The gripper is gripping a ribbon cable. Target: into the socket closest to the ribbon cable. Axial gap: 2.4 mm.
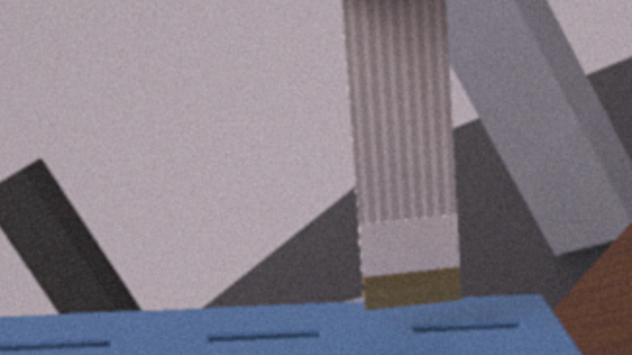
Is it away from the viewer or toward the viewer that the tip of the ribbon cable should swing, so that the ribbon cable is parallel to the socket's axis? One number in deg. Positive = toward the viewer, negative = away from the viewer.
-3

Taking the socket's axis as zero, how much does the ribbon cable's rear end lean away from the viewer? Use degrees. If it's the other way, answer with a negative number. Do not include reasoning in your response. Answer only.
3

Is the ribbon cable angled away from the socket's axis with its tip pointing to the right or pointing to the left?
Right

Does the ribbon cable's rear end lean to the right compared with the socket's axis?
No

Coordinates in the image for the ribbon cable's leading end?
[413, 305]

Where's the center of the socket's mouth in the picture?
[468, 326]

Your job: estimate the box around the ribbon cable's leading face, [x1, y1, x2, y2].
[365, 299, 461, 311]

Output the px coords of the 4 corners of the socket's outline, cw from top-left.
[413, 325], [519, 320], [522, 326], [415, 331]

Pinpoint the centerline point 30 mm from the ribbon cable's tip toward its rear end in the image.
[396, 34]

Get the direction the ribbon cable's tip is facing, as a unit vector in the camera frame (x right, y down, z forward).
[0.06, 0.95, 0.29]

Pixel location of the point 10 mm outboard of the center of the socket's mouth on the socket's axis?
[471, 242]
